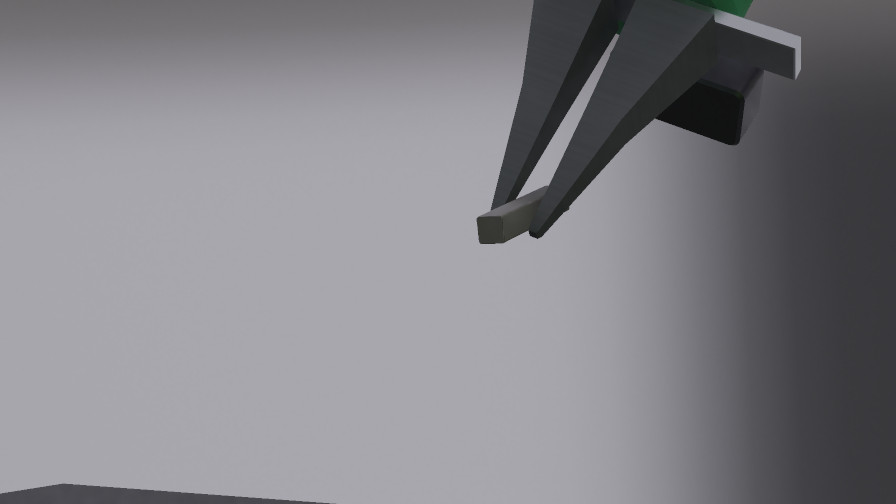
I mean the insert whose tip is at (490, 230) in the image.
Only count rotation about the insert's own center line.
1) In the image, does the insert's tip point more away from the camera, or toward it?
toward

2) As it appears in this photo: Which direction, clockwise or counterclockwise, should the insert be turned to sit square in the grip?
clockwise

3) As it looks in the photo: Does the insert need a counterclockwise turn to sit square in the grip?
no
